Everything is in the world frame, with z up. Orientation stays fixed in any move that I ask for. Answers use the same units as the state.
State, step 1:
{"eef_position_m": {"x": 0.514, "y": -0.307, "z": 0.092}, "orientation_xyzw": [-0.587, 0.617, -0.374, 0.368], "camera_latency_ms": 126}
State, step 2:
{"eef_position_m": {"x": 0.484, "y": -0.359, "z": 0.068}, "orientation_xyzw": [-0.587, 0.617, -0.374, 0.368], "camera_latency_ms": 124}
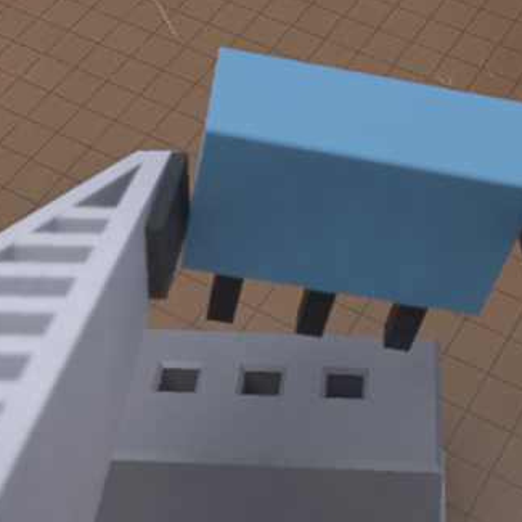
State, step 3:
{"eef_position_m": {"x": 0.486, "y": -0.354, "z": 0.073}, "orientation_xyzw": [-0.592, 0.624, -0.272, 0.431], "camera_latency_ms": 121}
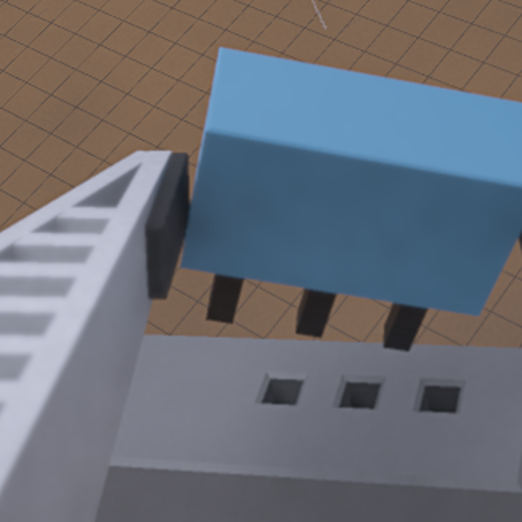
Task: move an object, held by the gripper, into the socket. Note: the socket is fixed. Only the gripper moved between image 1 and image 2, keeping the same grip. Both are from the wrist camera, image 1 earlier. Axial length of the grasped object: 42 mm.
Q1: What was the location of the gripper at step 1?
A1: {"x": 0.514, "y": -0.307, "z": 0.092}
